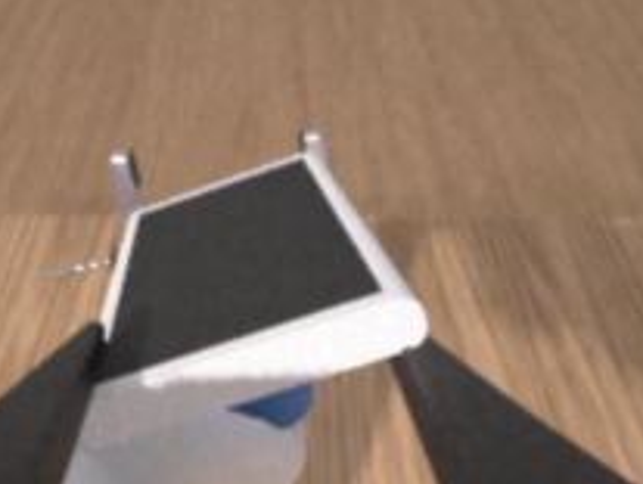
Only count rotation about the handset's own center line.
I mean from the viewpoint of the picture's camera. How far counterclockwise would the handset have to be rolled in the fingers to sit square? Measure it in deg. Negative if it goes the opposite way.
-17
